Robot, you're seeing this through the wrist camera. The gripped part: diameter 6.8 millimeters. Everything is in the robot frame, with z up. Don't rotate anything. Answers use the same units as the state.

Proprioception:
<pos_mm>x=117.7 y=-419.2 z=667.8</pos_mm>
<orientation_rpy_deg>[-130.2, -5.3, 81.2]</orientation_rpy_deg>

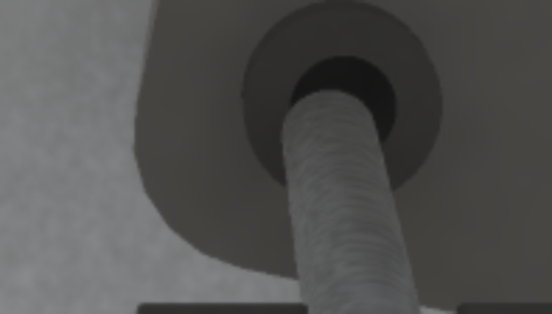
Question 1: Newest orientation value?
[-130.2, -5.3, 81.2]

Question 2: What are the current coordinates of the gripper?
x=117.7 y=-419.2 z=667.8

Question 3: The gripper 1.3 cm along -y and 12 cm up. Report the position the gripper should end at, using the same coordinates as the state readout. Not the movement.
x=117.7 y=-432.2 z=787.8
